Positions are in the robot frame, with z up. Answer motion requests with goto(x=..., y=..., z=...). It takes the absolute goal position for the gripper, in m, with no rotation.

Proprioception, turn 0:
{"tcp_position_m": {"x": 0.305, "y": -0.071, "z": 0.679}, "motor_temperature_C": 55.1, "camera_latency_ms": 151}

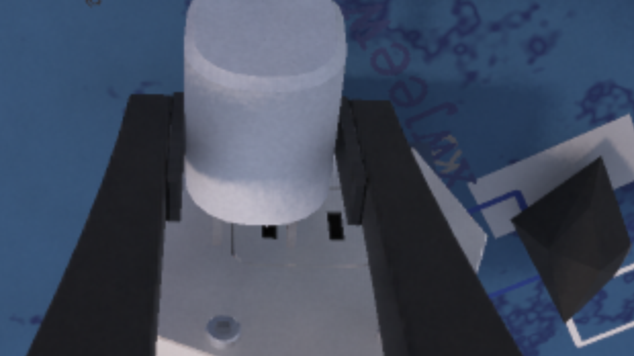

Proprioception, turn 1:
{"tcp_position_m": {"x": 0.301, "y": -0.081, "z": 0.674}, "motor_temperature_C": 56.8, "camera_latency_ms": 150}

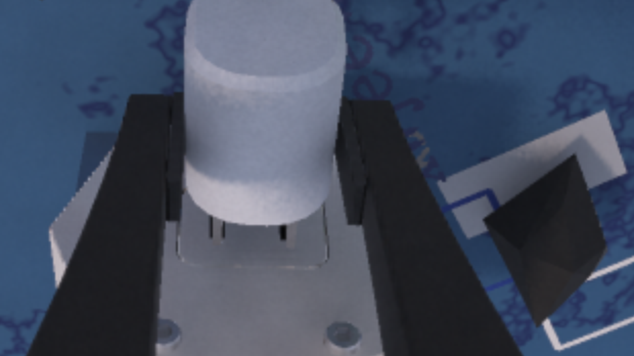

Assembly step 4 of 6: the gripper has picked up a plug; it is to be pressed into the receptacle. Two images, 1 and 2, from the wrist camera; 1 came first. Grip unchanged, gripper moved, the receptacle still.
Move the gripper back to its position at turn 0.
goto(x=0.305, y=-0.071, z=0.679)
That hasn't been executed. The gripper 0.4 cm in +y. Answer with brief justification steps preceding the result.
Now at {"x": 0.301, "y": -0.081, "z": 0.674}
Move by {"x": 0.000, "y": 0.004, "z": 0.000}
x: 0.301 + 0.000 = 0.301
y: -0.081 + 0.004 = -0.077
z: 0.674 + 0.000 = 0.674
So: goto(x=0.301, y=-0.077, z=0.674)
